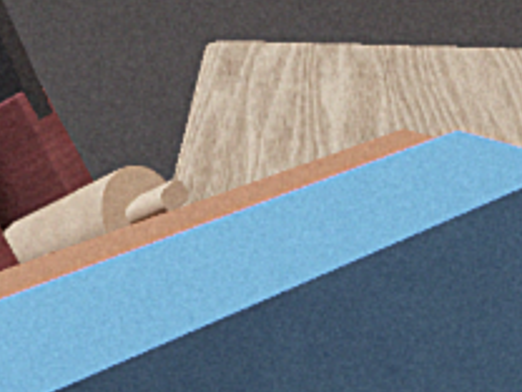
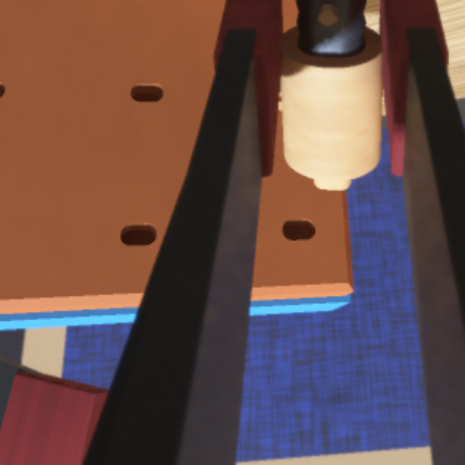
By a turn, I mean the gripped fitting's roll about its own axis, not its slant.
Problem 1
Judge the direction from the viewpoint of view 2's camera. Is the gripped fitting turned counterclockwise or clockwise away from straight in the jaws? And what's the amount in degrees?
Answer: Clockwise, 6 degrees
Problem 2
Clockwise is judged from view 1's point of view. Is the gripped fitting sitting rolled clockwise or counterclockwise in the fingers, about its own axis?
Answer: Counterclockwise
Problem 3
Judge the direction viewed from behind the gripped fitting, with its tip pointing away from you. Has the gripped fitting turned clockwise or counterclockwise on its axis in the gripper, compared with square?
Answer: Clockwise
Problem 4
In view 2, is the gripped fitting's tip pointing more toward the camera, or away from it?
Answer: Away
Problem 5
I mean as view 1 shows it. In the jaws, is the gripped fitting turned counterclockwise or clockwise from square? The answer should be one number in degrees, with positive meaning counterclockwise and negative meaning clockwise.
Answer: 6
